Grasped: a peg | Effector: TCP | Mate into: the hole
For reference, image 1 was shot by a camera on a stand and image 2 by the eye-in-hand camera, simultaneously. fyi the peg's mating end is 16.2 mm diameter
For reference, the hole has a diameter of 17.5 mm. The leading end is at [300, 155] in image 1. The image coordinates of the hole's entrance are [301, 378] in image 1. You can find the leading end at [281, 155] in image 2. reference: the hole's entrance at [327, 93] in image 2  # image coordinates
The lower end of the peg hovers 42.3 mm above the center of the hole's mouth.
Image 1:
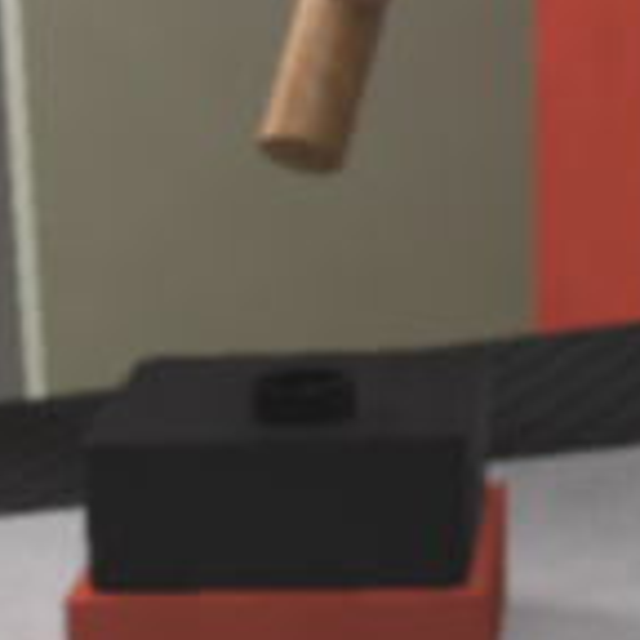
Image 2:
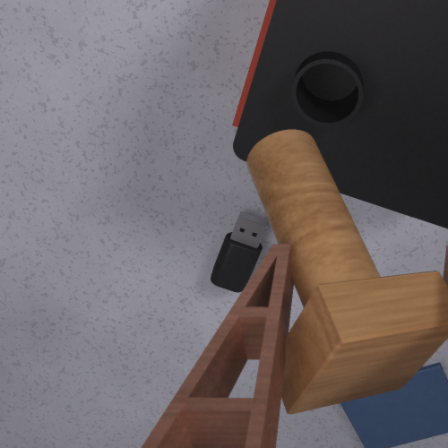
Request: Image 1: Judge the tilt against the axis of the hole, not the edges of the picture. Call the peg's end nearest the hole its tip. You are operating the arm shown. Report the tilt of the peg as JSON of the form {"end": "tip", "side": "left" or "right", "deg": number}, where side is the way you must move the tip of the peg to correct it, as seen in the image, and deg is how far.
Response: {"end": "tip", "side": "right", "deg": 16.9}

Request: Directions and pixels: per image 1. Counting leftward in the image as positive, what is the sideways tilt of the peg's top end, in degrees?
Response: -16.9°

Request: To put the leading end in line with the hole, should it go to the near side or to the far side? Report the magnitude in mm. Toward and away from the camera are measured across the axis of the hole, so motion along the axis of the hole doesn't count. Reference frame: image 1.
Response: Far side, 8 mm

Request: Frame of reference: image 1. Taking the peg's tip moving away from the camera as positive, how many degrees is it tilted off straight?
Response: -29.9°

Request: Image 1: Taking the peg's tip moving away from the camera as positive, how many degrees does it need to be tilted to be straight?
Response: 29.9°
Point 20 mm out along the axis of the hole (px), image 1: [298, 271]
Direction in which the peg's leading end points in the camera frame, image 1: [-0.27, 0.96, -0.08]
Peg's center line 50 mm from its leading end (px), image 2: [367, 349]
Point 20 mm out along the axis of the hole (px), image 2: [322, 121]
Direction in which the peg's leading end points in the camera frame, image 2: [-0.38, -0.76, 0.53]
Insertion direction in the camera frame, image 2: [0.01, -0.49, 0.87]
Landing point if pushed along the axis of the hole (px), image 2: [299, 90]
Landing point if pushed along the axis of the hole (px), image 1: [307, 386]
